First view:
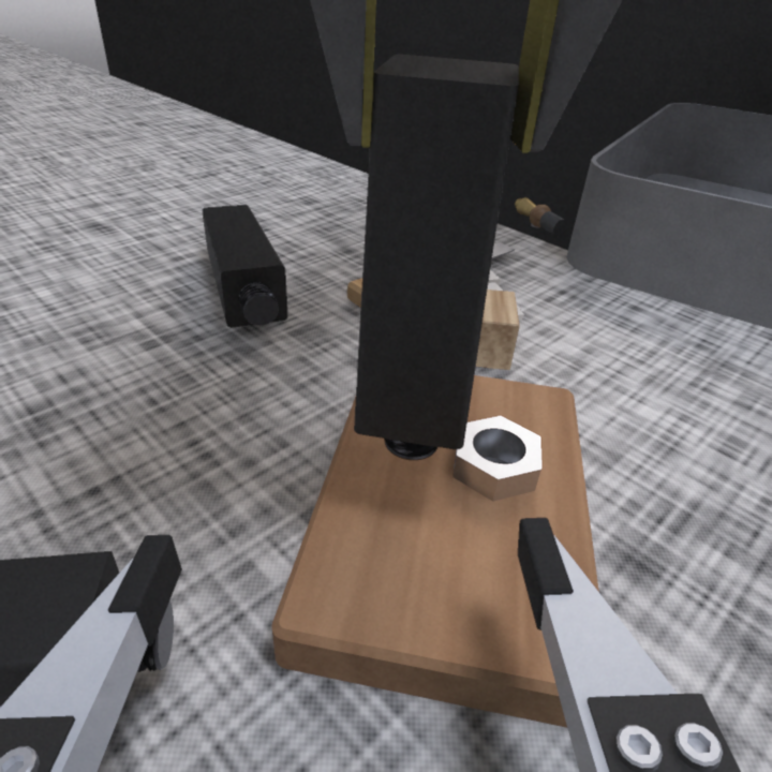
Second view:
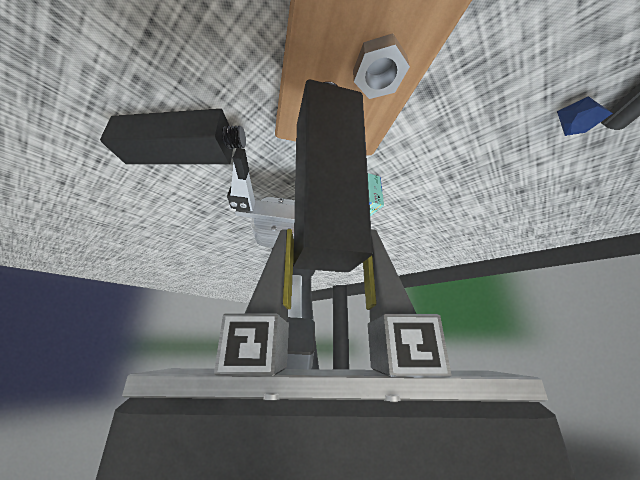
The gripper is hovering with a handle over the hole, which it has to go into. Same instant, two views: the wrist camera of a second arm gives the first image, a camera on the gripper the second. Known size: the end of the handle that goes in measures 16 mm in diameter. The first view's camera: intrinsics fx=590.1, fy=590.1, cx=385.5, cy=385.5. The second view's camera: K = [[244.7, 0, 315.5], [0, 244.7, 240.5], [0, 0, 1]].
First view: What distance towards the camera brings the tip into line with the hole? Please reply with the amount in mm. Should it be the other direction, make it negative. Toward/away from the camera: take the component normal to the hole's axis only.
-13.8

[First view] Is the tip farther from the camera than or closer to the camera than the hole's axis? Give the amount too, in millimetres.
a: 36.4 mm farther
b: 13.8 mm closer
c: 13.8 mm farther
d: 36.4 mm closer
b

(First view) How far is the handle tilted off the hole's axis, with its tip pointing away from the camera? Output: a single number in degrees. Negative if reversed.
0.0

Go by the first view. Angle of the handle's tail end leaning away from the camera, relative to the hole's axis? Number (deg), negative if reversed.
0.0
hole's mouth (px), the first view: [499, 445]
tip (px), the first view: [411, 442]
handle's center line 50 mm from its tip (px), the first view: [428, 283]
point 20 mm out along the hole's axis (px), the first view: [511, 393]
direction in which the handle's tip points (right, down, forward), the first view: [-0.05, 0.80, 0.60]
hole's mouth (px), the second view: [381, 74]
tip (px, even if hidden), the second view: [327, 95]
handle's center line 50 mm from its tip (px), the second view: [328, 169]
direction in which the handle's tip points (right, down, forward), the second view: [0.01, -0.92, 0.40]
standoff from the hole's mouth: 7.2 mm
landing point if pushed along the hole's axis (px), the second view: [327, 86]
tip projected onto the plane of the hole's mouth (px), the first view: [409, 461]

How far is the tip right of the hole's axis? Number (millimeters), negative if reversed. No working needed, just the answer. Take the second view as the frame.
-28.9

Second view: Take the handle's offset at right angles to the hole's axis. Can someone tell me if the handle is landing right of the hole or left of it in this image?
It's landing left of it.
